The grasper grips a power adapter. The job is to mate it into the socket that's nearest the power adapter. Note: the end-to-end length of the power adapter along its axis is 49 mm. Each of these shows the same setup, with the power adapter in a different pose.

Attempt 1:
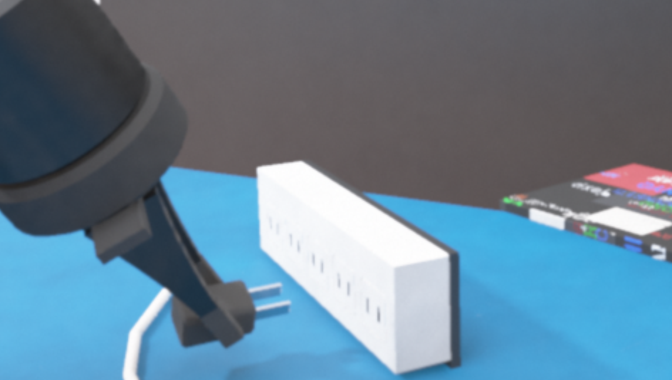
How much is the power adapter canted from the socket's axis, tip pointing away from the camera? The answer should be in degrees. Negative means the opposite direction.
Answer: +1

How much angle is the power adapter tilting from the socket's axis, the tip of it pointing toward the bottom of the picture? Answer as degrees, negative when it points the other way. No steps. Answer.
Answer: 0

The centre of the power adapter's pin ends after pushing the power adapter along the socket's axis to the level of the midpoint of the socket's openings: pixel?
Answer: (344, 286)

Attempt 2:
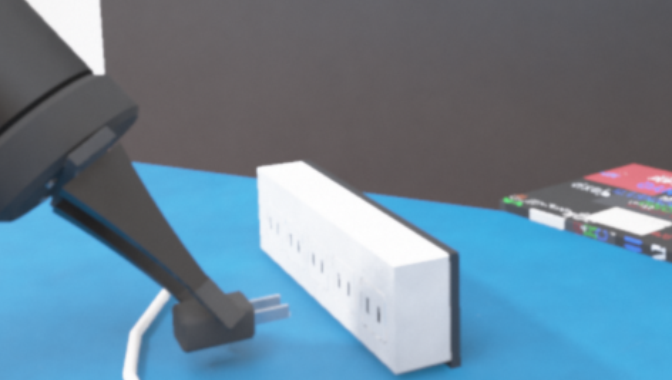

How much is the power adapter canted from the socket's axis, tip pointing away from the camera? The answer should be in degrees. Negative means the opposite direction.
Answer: 0

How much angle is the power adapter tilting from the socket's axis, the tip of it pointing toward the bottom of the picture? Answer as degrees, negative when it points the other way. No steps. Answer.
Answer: 0

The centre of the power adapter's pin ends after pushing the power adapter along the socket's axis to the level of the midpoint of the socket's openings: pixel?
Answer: (341, 293)

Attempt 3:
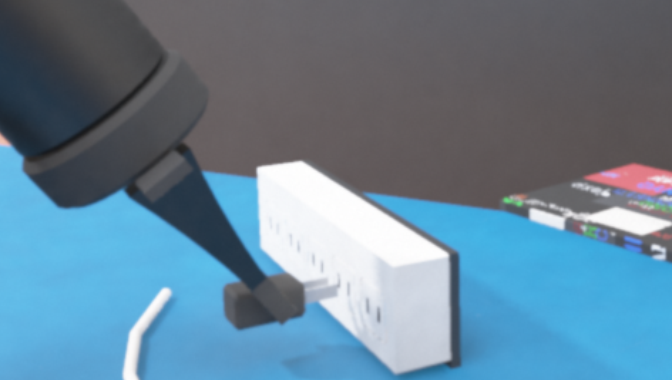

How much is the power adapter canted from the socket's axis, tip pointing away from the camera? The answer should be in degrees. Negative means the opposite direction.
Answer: 0

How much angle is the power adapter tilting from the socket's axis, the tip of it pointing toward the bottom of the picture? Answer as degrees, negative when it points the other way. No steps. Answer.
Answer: 0

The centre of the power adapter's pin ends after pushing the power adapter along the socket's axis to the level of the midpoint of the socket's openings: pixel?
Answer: (347, 283)

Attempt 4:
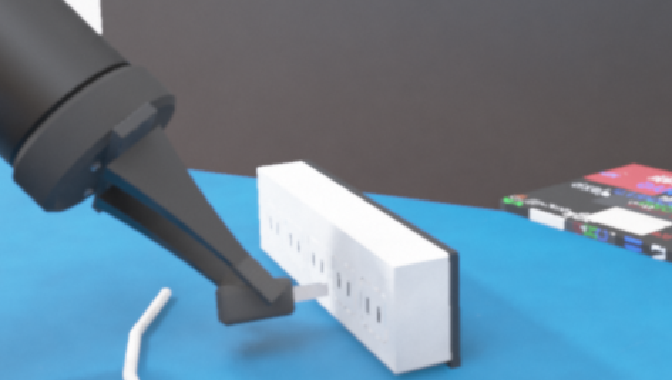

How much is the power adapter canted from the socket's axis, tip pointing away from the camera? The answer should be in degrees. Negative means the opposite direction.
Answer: -5

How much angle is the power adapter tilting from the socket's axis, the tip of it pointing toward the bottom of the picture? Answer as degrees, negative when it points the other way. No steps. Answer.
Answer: +2

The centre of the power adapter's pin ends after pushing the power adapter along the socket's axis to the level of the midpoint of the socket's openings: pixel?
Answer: (343, 285)
